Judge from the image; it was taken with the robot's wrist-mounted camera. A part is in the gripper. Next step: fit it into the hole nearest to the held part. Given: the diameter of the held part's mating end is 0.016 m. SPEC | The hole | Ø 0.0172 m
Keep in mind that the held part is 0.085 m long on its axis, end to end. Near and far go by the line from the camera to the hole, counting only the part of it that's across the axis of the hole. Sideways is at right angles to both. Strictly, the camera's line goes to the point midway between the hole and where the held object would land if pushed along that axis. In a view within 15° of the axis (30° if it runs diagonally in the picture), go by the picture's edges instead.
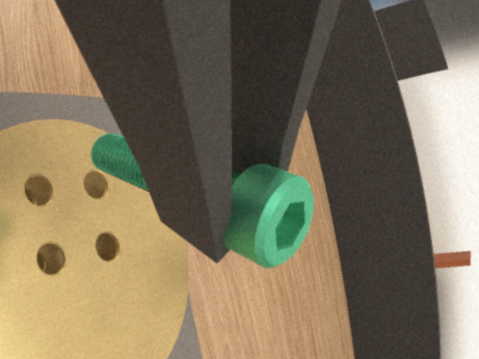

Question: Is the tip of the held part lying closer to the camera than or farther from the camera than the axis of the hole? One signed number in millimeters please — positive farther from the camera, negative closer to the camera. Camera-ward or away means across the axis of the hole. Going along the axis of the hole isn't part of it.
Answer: -2.0
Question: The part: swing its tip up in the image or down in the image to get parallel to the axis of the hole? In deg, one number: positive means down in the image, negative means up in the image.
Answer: 25
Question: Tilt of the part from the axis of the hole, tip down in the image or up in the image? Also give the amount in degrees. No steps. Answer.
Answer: Up, 25°
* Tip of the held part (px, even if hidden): (107, 151)
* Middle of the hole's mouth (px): (39, 189)
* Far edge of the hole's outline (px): (51, 182)
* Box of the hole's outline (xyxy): [25, 174, 53, 205]
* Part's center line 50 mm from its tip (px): (193, 184)
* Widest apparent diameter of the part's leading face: 37 px
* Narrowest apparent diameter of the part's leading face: 30 px
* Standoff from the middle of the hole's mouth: 69.6 mm
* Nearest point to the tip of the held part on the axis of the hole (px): (108, 145)
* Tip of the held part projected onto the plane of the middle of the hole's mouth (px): (38, 194)
